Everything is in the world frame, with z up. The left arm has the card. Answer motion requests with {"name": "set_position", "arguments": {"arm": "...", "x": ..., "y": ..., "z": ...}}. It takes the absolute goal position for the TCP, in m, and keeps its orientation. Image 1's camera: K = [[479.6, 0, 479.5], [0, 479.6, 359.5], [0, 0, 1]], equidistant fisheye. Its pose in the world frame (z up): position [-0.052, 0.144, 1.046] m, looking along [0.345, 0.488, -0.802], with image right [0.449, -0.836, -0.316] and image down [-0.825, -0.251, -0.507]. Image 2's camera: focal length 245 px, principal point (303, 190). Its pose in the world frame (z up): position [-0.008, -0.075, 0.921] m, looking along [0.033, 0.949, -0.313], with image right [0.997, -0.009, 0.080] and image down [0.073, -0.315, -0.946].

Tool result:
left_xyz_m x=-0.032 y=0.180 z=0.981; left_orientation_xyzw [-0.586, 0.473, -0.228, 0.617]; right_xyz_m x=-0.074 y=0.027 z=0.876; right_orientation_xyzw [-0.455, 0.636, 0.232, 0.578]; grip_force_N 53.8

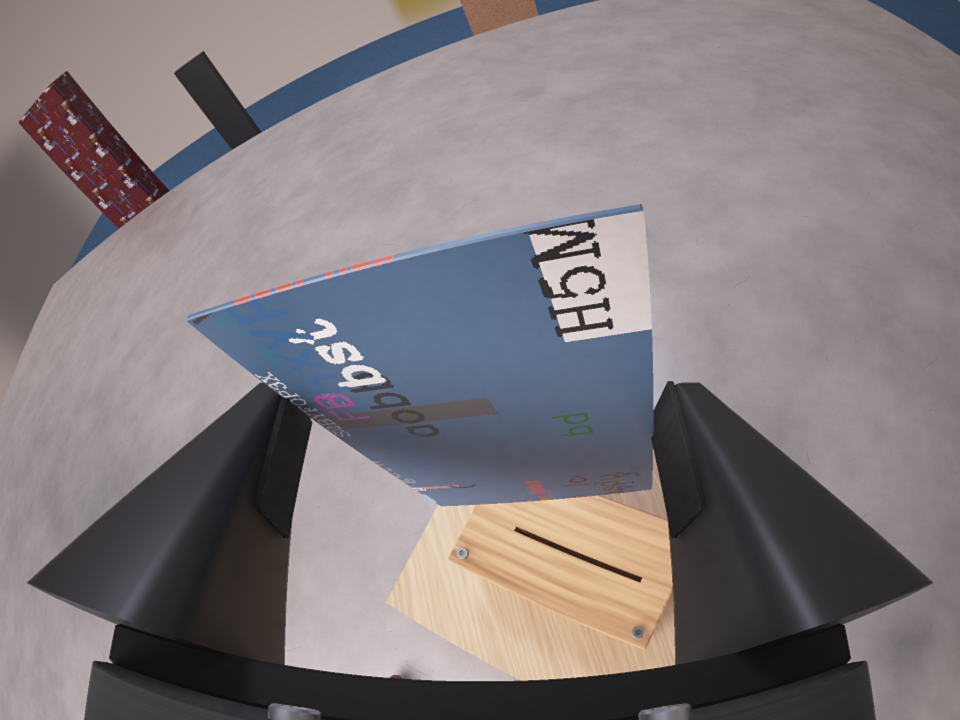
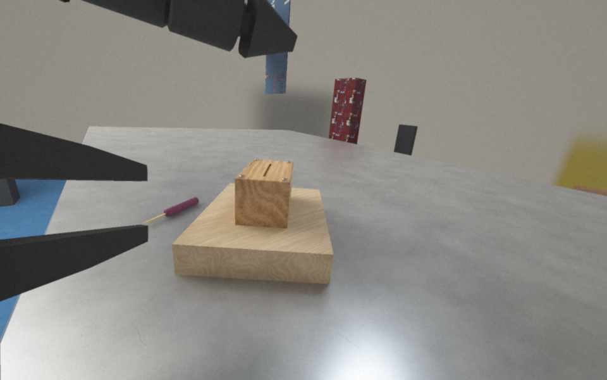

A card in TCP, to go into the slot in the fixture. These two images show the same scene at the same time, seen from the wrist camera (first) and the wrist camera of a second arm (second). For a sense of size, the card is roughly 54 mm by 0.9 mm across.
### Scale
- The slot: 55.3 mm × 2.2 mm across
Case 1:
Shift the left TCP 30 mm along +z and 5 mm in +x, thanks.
{"name": "set_position", "arguments": {"arm": "left", "x": -0.027, "y": 0.180, "z": 1.011}}
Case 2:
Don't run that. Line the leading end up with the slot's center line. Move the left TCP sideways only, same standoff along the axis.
{"name": "set_position", "arguments": {"arm": "left", "x": -0.036, "y": 0.180, "z": 0.981}}
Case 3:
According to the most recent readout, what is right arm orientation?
[-0.455, 0.636, 0.232, 0.578]
